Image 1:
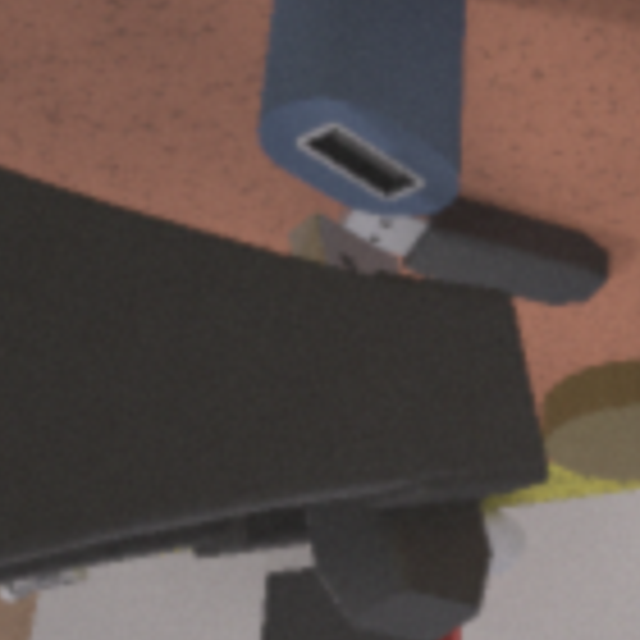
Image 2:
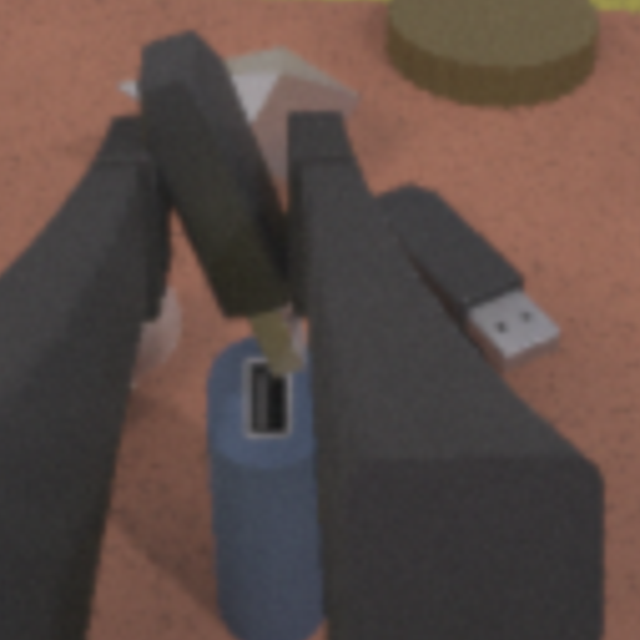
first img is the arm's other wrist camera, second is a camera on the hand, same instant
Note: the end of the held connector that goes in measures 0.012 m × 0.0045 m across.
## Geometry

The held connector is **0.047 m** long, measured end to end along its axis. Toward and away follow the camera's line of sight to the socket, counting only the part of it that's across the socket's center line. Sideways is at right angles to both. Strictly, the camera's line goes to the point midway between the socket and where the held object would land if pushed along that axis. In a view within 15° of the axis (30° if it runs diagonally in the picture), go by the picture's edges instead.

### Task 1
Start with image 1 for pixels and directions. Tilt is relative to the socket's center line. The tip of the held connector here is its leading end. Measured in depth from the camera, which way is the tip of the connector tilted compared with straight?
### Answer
Away from the camera

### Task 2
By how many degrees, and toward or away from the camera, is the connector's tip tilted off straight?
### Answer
13 degrees, away from the camera.
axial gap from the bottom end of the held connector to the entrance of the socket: 9 mm
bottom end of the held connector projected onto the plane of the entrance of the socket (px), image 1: (350, 176)
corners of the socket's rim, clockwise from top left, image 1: (301, 142), (335, 126), (419, 182), (387, 196)
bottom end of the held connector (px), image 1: (344, 244)
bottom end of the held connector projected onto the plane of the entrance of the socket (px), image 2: (289, 390)

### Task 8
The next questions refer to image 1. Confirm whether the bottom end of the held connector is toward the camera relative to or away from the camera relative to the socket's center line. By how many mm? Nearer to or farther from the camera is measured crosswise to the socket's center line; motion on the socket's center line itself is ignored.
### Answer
3 mm away

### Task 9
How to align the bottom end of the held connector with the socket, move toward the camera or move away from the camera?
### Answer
toward
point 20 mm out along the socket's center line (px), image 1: (350, 319)
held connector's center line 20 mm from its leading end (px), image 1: (372, 386)
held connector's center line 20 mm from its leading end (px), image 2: (240, 228)
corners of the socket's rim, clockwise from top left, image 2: (249, 362), (285, 361), (287, 433), (248, 434)

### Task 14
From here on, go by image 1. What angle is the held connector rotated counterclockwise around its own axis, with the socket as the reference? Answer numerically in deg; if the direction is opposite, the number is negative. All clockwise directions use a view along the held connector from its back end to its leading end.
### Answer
0
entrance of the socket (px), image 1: (362, 163)
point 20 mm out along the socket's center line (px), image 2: (264, 283)
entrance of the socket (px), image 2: (267, 396)
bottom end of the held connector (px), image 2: (288, 340)

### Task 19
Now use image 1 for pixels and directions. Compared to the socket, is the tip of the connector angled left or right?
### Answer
Left.

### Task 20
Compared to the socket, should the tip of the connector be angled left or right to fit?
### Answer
Right.

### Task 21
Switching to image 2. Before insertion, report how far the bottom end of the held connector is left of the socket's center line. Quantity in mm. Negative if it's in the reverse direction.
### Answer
-3
